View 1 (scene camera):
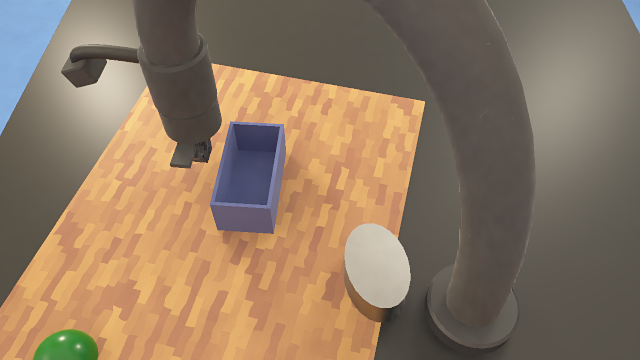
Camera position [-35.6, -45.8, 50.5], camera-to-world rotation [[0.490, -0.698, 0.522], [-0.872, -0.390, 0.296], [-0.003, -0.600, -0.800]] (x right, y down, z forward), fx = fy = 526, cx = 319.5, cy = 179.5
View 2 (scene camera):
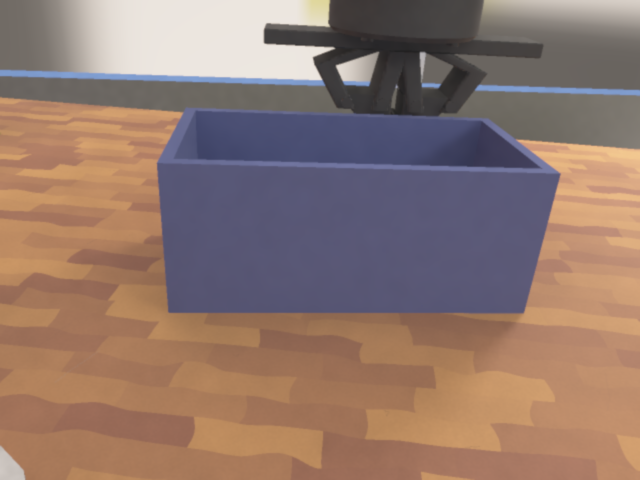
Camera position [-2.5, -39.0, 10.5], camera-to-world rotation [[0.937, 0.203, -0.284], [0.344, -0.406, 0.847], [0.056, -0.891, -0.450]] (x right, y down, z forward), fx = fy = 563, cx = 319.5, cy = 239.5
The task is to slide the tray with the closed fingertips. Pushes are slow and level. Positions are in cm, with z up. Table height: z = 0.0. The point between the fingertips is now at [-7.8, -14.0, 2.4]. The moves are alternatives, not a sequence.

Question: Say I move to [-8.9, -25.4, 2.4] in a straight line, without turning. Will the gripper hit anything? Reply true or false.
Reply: true

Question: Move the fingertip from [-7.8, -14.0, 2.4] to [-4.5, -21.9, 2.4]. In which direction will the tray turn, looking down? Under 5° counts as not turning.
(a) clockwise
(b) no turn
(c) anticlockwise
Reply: a

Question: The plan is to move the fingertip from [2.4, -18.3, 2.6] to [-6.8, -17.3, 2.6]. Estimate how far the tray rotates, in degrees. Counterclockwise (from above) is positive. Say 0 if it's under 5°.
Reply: 22
